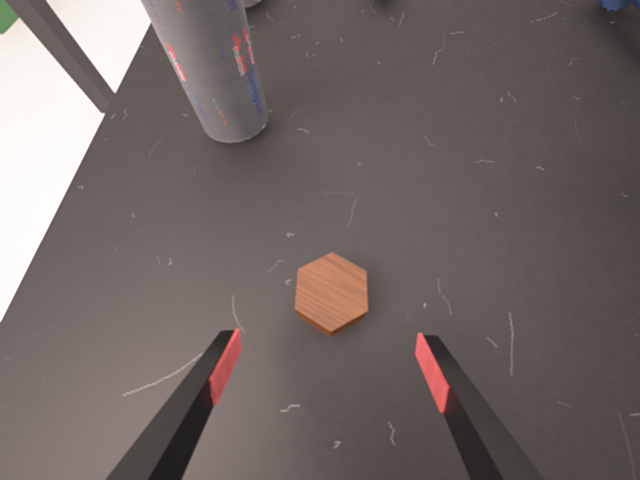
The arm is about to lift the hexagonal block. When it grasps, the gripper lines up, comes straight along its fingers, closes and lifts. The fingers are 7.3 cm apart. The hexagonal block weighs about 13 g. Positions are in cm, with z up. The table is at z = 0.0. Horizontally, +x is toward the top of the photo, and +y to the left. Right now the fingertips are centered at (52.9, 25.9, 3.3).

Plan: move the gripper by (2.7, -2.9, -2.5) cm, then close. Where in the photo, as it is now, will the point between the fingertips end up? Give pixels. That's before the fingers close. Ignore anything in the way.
(380, 293)

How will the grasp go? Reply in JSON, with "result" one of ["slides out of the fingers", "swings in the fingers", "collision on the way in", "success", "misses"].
{"result": "collision on the way in"}

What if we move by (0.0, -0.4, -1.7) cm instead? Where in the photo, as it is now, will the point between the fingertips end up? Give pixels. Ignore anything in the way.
(336, 345)

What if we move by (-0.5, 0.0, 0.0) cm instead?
(327, 353)

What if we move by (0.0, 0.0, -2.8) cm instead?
(327, 348)

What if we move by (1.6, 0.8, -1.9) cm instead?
(311, 311)
